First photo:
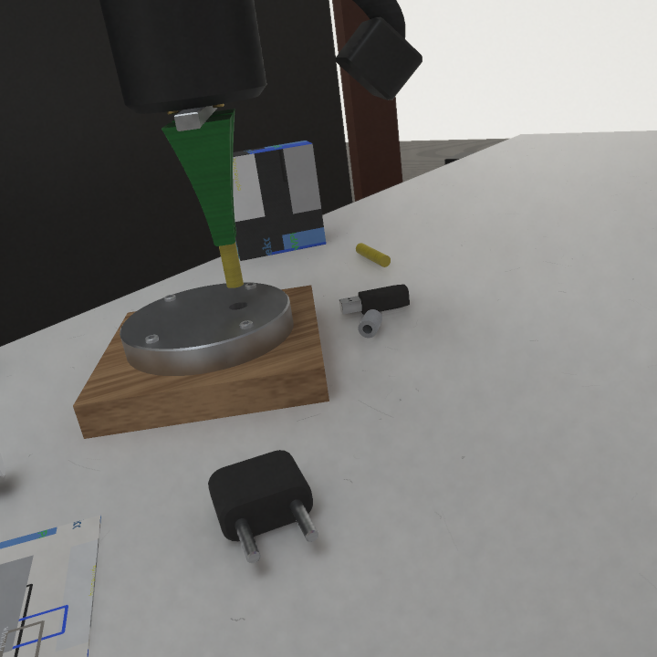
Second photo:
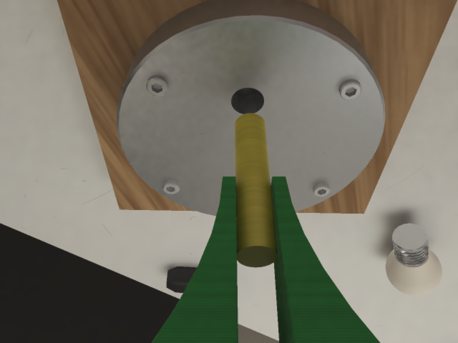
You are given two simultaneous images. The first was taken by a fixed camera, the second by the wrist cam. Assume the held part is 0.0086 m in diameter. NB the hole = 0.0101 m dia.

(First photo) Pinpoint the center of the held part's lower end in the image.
(235, 285)
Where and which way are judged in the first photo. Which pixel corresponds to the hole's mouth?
(238, 305)
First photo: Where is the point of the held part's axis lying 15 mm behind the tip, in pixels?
(229, 257)
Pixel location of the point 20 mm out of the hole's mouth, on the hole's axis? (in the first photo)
(231, 269)
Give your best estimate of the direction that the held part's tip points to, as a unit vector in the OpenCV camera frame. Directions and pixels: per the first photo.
[0.13, 0.91, 0.40]
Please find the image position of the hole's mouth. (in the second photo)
(247, 101)
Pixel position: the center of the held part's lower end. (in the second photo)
(249, 125)
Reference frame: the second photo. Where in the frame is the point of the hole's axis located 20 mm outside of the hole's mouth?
(249, 146)
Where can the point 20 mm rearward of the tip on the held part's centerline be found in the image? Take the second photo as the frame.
(252, 177)
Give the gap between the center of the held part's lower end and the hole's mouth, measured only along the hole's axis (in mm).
11.7
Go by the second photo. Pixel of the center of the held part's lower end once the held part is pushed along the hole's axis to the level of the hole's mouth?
(248, 99)
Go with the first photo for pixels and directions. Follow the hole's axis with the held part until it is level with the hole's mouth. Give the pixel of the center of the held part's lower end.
(239, 306)
